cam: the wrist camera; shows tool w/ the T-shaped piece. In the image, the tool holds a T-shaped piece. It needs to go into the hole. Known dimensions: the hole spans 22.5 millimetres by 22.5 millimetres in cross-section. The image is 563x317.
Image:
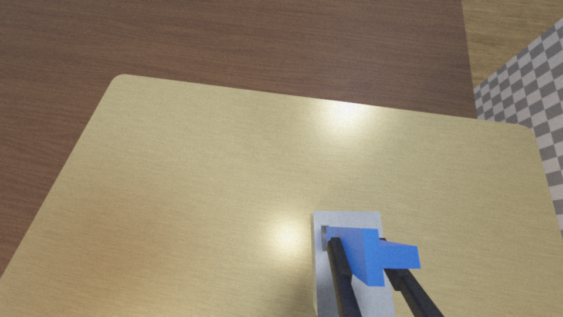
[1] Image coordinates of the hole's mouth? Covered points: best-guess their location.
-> (334, 238)
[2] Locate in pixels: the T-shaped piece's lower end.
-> (339, 240)
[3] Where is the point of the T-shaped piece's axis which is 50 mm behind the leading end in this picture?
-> (358, 246)
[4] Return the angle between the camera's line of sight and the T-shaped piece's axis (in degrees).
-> 13°
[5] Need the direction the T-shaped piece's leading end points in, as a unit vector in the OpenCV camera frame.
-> [0.04, 0.30, 0.95]
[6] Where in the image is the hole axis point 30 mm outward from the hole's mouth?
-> (341, 238)
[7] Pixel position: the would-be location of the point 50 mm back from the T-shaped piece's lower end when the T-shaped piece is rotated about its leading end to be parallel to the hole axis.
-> (357, 241)
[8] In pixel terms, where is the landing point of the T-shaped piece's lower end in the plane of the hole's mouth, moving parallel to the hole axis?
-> (334, 240)
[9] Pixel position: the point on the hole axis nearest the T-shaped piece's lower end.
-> (339, 238)
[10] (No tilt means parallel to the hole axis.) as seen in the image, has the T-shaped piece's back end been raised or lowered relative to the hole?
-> it's been lowered.
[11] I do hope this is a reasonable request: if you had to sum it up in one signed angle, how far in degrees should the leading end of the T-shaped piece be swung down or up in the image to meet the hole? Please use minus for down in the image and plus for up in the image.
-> -3°
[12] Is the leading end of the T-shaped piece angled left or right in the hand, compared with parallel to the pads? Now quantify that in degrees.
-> 0°
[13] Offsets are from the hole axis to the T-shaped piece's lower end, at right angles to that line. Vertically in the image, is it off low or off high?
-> Low
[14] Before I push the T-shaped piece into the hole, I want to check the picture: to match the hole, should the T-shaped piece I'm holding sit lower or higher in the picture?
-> higher
